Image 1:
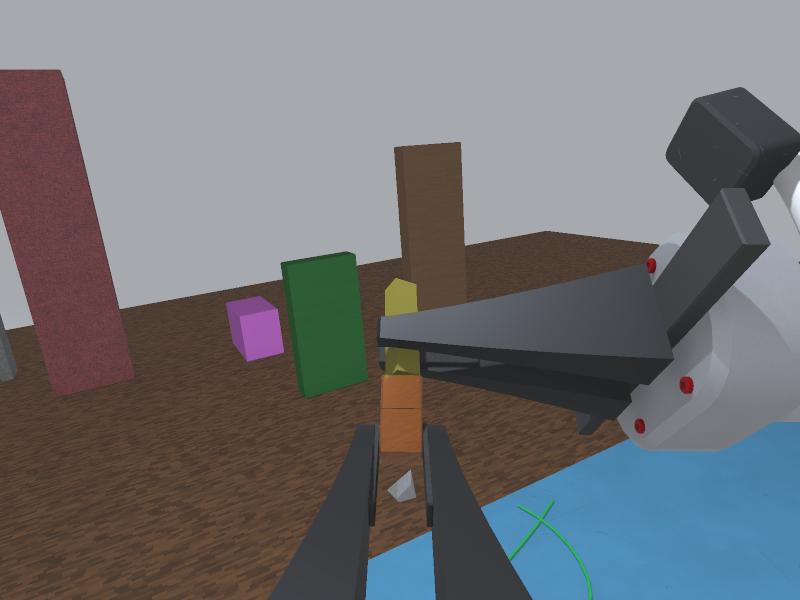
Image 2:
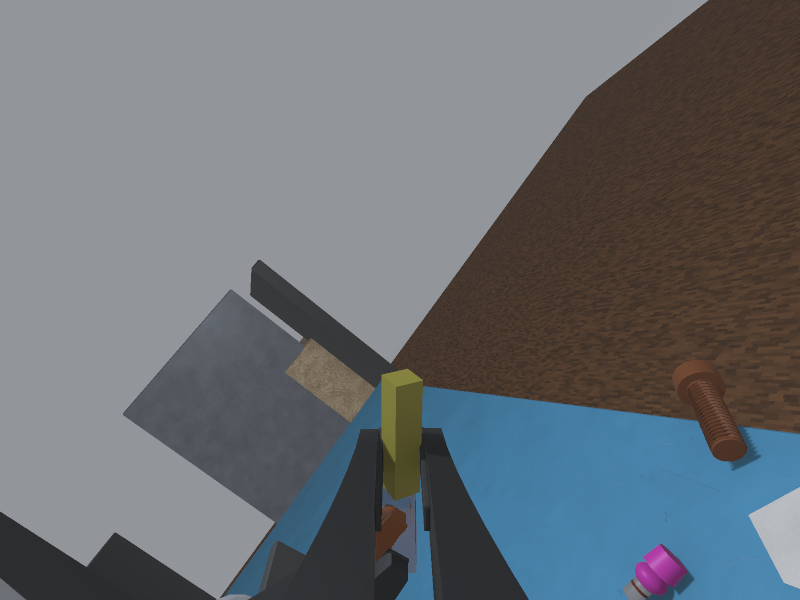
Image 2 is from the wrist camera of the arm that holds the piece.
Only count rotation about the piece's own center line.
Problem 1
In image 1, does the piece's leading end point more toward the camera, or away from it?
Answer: toward
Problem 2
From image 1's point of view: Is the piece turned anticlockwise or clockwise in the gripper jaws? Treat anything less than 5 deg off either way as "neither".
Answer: clockwise
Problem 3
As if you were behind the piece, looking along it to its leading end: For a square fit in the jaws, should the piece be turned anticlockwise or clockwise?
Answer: clockwise
